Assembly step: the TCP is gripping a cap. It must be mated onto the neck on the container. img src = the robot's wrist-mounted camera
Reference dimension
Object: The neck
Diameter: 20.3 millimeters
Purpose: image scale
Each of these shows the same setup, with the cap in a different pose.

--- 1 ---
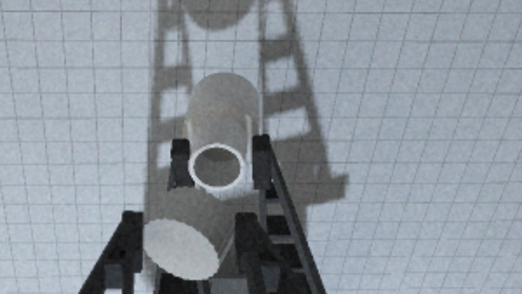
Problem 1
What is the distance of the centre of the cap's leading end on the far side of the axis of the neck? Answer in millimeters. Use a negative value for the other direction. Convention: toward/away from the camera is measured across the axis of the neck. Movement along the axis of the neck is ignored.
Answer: 3.8
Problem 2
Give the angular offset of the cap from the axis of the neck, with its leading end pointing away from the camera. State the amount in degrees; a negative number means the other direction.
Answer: -10
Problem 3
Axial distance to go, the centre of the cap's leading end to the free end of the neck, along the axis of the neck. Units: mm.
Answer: 25.5 mm

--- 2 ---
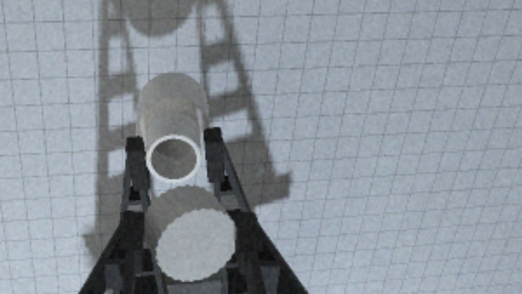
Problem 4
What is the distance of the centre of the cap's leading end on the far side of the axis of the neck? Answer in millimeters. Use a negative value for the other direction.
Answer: 6.3
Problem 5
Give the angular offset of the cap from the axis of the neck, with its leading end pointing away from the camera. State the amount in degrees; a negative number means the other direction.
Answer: 1
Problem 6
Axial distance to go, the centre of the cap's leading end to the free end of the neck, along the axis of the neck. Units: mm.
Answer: 30.5 mm

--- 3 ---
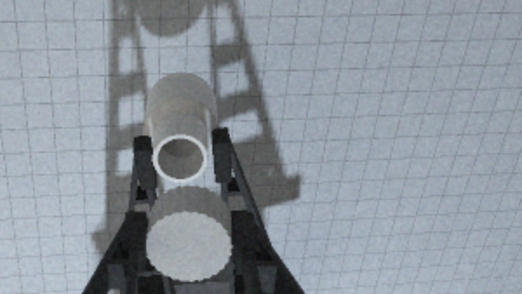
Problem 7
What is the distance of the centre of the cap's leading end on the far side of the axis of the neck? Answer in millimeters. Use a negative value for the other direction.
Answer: 6.1
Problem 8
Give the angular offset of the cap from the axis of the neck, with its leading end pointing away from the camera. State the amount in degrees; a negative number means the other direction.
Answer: 0
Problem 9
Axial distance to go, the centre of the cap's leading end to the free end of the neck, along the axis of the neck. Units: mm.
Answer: 30.5 mm

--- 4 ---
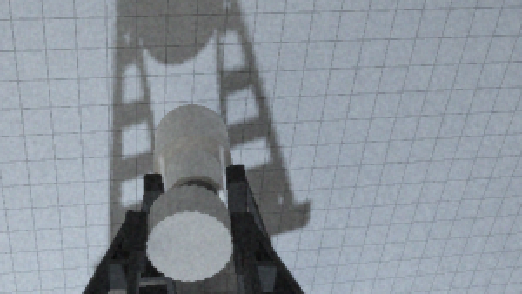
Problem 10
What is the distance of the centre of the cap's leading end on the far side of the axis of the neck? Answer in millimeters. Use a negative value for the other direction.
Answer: 0.7
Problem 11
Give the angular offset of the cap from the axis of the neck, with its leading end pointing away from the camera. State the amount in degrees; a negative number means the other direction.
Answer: 0
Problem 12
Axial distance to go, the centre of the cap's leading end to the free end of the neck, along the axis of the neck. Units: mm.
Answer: 10.4 mm

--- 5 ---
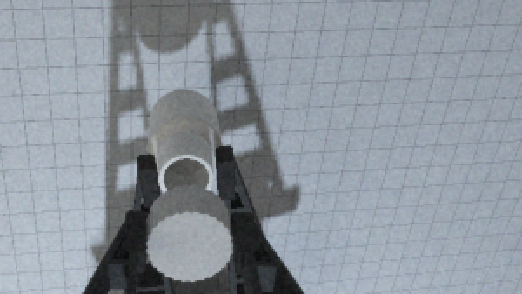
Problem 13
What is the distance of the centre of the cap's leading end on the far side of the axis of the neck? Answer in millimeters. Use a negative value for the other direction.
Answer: 0.0
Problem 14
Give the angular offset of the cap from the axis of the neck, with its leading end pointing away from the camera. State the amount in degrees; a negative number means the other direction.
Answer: 0
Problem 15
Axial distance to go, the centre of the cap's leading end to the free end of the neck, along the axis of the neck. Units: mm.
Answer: 26.9 mm
